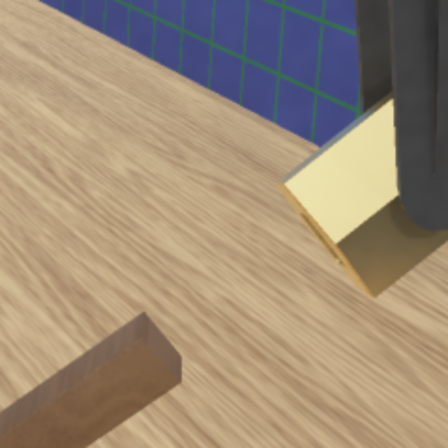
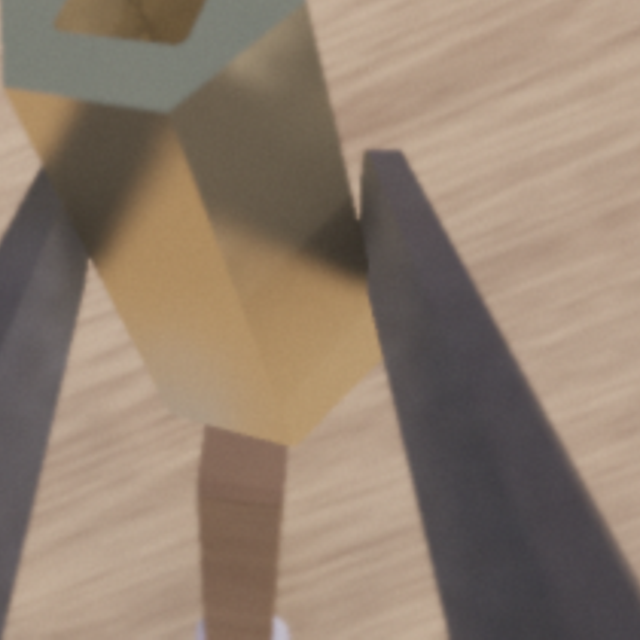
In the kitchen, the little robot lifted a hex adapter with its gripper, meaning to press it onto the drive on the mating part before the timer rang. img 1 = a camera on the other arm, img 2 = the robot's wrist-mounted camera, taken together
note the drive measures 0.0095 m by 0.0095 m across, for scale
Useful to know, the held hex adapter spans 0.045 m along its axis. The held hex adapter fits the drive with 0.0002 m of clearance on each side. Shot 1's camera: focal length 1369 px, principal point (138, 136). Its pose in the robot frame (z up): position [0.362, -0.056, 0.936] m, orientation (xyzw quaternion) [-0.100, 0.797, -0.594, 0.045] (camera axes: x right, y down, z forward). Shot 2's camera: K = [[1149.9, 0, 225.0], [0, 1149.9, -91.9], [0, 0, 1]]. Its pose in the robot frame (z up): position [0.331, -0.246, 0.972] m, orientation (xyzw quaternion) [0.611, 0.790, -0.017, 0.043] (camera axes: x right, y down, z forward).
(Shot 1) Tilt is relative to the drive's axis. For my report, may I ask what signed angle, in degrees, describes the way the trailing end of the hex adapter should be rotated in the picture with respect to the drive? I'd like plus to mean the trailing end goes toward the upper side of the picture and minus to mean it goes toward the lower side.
-4°
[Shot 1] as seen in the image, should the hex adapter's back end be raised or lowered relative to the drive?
it should be lowered.
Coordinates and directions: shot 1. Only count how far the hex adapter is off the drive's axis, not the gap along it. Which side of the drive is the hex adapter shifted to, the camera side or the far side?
The camera side, 1.9 mm.
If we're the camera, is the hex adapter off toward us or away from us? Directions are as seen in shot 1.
toward us
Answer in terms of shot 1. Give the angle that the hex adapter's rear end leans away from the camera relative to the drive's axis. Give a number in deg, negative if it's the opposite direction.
+12
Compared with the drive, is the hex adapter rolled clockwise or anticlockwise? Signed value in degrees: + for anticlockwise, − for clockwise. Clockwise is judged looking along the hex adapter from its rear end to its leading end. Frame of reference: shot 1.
-13
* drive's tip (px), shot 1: (161, 346)
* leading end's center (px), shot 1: (322, 239)
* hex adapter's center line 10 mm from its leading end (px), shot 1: (377, 196)
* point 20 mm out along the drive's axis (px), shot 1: (271, 271)
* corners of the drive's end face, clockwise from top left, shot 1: (143, 310), (181, 355), (181, 384), (141, 337)
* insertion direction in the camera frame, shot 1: [-0.79, 0.58, 0.20]
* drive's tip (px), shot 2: (244, 454)
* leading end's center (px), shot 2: (267, 326)
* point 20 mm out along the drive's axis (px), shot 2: (245, 368)
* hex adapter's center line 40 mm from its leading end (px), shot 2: (161, 31)
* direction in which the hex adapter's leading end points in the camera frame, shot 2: [0.21, 0.75, 0.63]
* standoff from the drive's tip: 29.1 mm
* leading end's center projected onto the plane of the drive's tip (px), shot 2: (261, 458)
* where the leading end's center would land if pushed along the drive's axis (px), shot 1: (161, 351)
